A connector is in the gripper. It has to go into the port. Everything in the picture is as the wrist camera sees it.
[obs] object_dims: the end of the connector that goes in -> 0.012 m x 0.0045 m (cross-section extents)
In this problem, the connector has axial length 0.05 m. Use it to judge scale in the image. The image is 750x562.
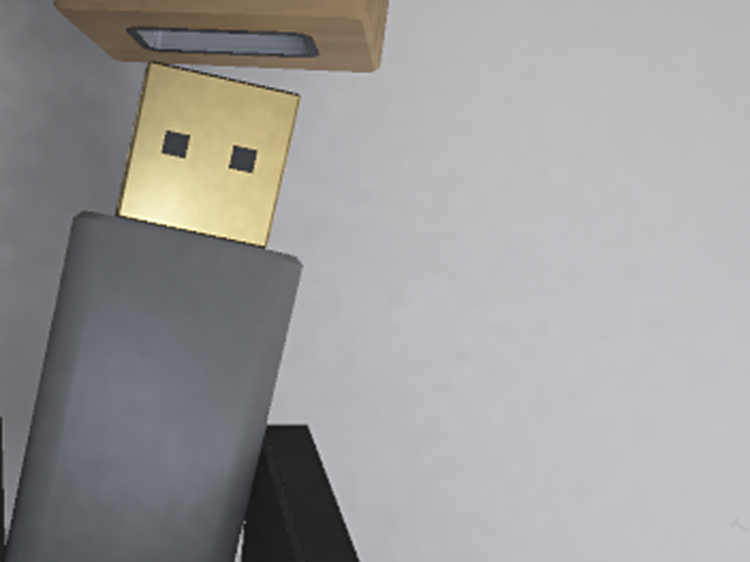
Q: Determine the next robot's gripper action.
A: Tilt the connector's back end 5.4° right and 2.5° toward the camera, pivoting on its tip. Twist it 19.9° counterclockwise, as seen from its back end. Then push it straight in.
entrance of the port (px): [222, 42]
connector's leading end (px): [222, 81]
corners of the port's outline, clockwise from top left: [134, 29], [300, 35], [309, 55], [152, 48]
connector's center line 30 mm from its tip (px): [140, 453]
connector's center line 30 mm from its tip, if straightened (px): [175, 462]
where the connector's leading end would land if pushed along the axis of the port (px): [226, 43]
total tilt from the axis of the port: 6.0°
